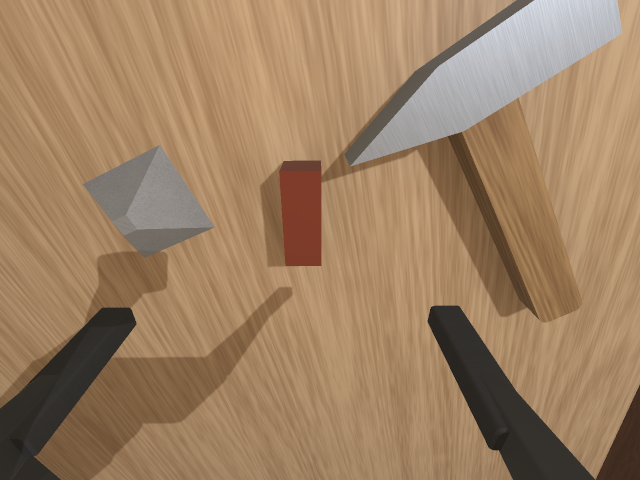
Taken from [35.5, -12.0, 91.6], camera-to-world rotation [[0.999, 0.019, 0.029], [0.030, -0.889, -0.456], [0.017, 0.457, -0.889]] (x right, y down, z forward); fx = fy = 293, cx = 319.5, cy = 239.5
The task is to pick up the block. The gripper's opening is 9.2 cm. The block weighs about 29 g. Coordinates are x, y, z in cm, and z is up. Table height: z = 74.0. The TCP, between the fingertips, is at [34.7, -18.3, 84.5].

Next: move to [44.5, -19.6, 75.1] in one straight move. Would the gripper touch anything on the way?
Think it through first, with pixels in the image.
Path of the gripper's tip: [283, 314] to [453, 230]
Height above the table: 10.5 cm to 1.1 cm
After 11.8 cm, a finger hits the hammer at [522, 231].
Answer: Yes

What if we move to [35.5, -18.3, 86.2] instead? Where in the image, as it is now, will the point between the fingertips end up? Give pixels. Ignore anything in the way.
[309, 361]

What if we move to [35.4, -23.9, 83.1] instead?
[306, 392]

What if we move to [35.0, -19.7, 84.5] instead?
[293, 346]
